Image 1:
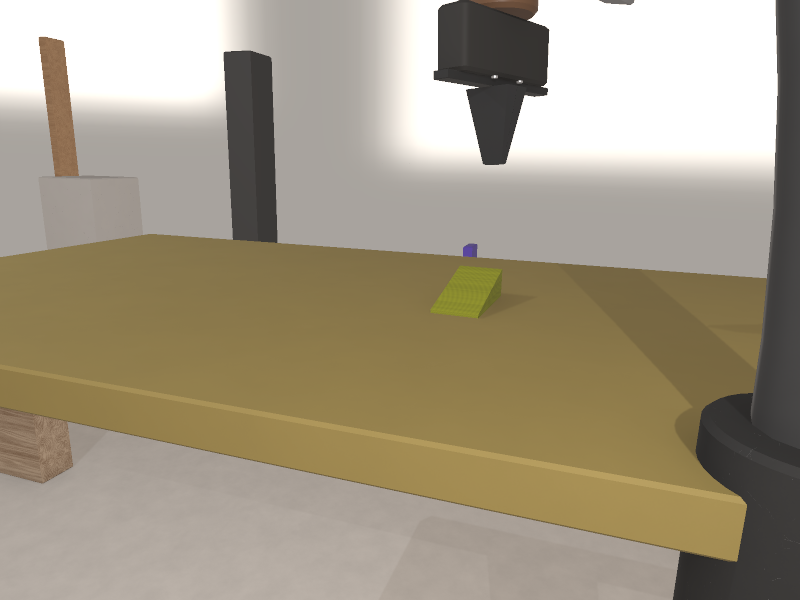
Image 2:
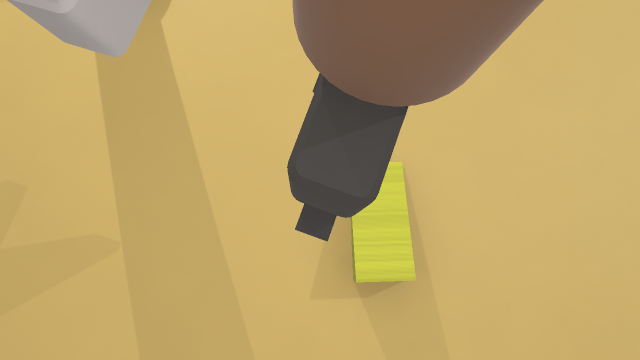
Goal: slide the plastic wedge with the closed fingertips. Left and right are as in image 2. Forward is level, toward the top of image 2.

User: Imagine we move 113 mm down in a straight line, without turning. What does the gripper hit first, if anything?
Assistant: Nothing
